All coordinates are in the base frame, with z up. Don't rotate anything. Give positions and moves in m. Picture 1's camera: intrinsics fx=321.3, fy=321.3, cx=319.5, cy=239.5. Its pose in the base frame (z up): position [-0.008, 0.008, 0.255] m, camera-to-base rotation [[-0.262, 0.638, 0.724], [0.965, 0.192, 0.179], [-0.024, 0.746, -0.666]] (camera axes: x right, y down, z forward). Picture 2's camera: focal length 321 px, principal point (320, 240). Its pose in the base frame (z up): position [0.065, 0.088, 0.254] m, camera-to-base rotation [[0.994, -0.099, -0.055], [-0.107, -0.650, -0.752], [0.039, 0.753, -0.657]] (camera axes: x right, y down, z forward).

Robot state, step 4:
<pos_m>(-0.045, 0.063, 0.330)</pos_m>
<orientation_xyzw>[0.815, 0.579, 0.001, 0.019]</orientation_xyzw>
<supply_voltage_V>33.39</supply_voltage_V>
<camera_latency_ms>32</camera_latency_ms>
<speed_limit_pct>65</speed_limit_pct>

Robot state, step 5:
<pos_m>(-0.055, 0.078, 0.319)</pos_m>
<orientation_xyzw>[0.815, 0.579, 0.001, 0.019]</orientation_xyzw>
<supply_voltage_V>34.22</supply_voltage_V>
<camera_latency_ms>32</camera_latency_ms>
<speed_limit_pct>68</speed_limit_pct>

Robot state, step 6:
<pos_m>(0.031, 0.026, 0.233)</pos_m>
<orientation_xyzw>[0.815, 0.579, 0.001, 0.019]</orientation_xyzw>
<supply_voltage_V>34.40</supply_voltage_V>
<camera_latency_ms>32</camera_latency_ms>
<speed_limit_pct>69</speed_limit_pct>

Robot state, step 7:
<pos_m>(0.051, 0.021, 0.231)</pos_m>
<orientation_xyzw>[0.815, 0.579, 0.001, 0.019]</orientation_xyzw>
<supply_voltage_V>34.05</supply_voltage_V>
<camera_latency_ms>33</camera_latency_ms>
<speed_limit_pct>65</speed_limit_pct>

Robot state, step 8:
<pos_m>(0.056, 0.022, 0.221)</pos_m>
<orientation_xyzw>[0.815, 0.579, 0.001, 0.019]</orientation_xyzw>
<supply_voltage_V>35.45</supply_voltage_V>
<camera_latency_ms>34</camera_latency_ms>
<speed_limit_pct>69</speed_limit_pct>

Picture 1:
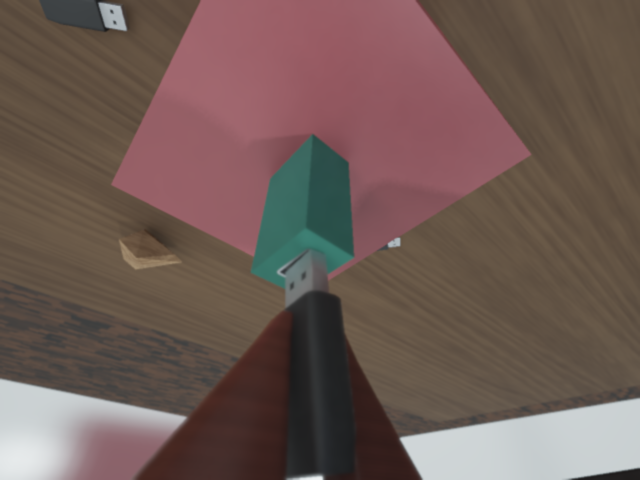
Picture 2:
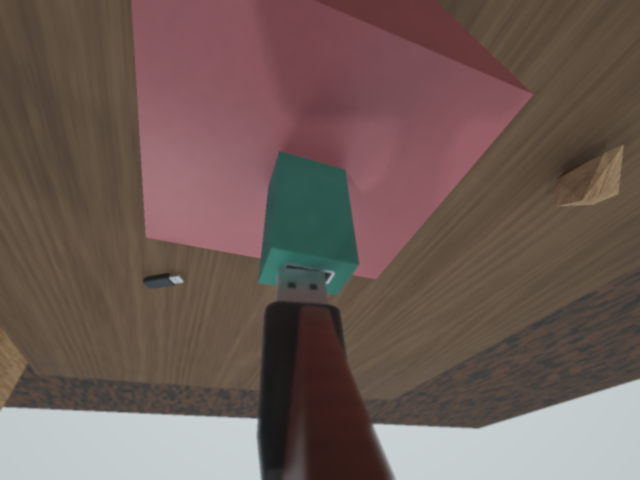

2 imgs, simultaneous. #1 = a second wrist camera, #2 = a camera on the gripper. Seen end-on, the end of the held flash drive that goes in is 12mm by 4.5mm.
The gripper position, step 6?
(0.031, 0.026, 0.233)
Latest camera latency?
34 ms
